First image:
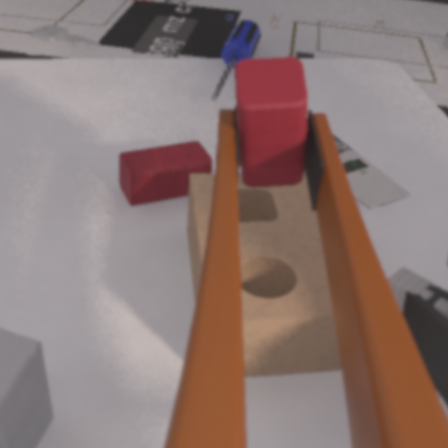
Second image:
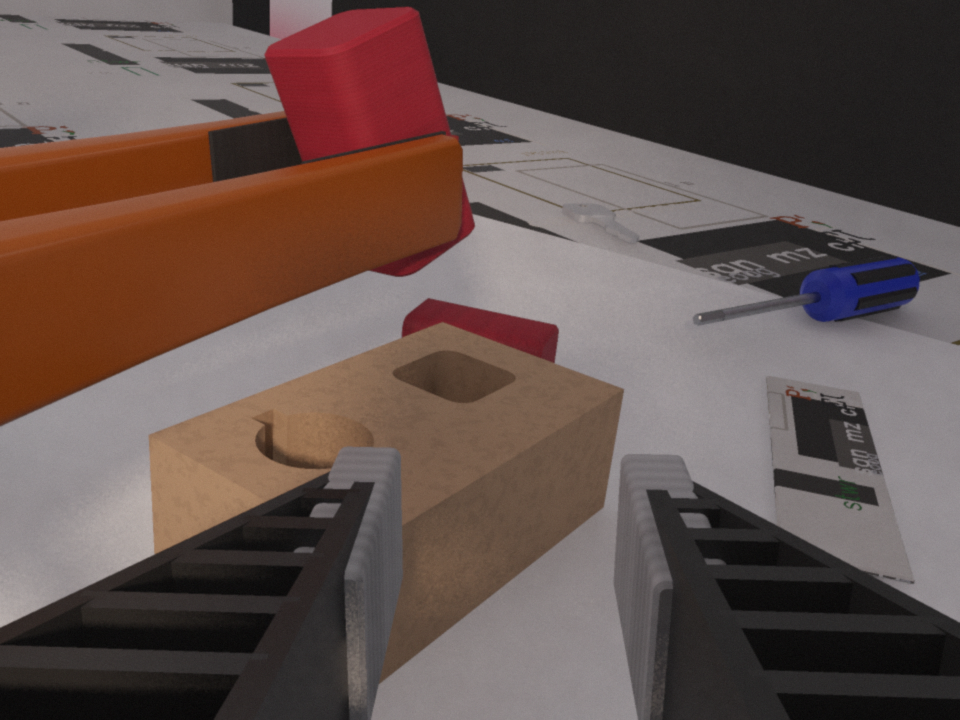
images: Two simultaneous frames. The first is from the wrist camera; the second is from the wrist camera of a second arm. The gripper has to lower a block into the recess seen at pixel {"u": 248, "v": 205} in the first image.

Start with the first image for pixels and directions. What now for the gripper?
Tilt the block's rear end 5° right and 21° to the far side, pivoting on its tip. Roll it 6° counterclockwise, as seen from its rear end. Shift the block 5.5 mm left and 17.3 mm to the far side. Then slide it straight in.
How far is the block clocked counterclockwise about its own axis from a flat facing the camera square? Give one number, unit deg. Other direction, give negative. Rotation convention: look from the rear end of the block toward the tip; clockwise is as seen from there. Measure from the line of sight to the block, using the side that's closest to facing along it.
3
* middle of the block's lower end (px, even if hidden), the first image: [271, 163]
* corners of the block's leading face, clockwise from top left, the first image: [242, 143], [297, 139], [302, 184], [244, 187]
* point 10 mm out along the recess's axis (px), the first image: [251, 181]
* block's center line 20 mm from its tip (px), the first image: [271, 118]
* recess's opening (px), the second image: [454, 375]
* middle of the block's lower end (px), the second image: [407, 246]
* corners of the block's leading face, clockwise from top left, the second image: [337, 263], [407, 216], [478, 228], [407, 279]
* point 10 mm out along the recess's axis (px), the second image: [459, 325]
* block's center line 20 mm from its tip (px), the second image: [370, 127]
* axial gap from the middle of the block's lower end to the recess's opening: 28.8 mm
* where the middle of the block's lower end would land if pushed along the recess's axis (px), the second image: [396, 407]
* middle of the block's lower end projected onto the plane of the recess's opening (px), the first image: [260, 238]
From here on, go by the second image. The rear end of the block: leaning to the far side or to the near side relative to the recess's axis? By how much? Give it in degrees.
9° to the near side
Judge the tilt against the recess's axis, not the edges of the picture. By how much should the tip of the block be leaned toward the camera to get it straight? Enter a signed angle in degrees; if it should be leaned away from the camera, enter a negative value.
9°
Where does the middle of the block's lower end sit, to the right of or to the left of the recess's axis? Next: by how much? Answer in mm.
9.9 mm left
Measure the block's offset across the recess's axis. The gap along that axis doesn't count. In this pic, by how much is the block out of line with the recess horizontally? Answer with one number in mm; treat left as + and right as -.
+9.9 mm
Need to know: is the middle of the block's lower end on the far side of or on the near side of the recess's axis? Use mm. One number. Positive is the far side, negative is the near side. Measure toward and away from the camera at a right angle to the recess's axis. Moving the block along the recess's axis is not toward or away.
-15.2
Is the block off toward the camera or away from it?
toward
